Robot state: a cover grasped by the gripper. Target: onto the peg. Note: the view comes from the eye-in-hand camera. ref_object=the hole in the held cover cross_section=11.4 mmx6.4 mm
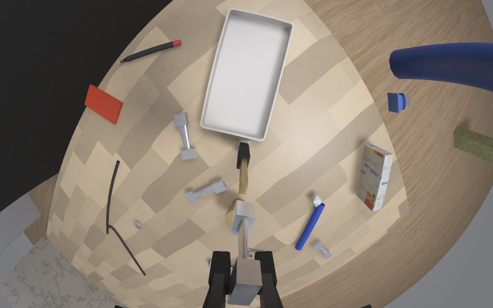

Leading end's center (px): [242, 211]
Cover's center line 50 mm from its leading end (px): [243, 260]
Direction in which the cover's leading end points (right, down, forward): [-0.02, -0.31, 0.95]
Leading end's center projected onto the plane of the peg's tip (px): [242, 195]
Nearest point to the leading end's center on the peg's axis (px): [243, 203]
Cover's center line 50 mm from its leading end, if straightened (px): [243, 260]

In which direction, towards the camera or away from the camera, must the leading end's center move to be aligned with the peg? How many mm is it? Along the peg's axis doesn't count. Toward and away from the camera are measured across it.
Towards, 7.2 mm

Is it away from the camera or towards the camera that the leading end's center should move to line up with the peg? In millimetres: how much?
Towards, 7.2 mm

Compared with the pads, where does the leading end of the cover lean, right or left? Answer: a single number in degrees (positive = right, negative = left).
0

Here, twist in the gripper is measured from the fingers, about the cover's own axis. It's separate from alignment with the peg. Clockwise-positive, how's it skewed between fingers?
+13°

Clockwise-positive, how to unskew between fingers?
-13°

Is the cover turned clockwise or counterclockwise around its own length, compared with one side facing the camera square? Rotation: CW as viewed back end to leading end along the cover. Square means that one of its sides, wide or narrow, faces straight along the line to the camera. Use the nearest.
Clockwise

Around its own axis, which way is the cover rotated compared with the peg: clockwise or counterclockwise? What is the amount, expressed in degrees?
Clockwise, 1°
